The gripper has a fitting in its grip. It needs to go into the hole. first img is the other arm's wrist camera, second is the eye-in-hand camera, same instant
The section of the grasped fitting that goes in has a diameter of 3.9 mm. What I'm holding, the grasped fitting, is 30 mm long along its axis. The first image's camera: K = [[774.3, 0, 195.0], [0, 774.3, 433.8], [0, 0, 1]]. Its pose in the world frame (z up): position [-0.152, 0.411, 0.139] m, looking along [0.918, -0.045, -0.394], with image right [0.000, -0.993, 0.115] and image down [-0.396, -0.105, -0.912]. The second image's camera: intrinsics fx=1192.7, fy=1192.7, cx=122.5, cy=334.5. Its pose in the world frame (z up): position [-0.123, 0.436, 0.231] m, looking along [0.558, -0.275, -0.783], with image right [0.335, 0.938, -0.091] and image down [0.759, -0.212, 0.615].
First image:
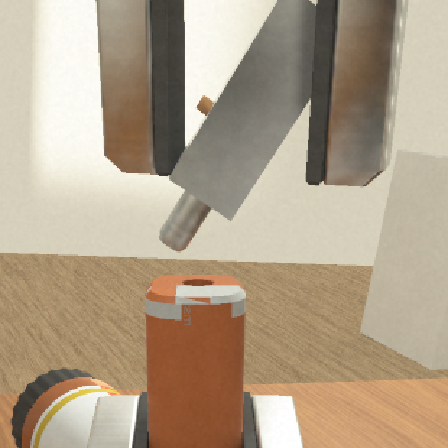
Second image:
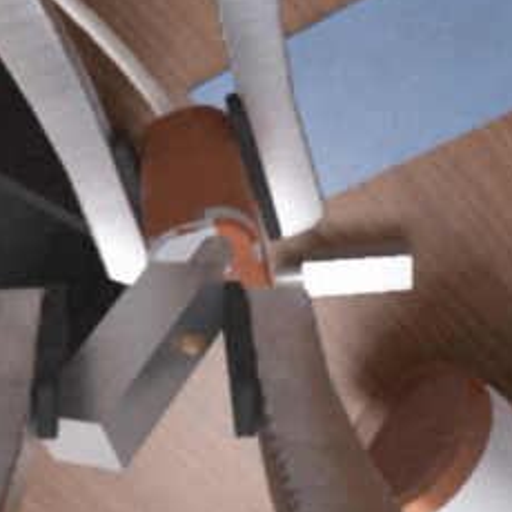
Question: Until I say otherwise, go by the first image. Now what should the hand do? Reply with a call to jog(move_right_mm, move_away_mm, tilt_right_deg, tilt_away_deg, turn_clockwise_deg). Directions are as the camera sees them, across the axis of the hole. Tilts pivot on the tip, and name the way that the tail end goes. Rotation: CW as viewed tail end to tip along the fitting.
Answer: jog(3.7, 10.2, -33, 0, 0)
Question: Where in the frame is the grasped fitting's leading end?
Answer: (169, 245)
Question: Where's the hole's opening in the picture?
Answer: (197, 282)
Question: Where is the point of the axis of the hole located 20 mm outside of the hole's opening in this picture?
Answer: (197, 128)
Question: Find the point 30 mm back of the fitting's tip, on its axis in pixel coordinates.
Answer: (313, 16)
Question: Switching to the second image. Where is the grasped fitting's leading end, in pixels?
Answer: (221, 245)
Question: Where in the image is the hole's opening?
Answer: (212, 292)
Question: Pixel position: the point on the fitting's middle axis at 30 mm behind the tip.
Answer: (78, 439)
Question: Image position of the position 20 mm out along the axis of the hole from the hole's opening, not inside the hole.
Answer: (228, 399)
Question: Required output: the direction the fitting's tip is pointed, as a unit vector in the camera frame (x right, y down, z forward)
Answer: [0.50, -0.65, 0.57]
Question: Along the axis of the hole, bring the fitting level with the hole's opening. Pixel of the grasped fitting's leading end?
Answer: (216, 213)
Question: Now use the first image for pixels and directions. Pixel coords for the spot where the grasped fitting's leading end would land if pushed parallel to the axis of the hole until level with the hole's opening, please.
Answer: (170, 299)
